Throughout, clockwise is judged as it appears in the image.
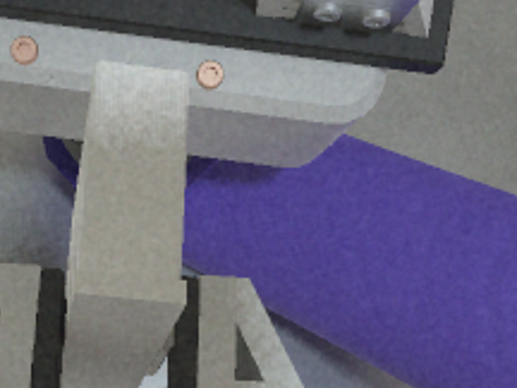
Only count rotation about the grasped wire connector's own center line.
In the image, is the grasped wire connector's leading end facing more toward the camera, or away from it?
away
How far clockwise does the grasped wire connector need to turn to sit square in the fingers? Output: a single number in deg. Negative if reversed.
-6
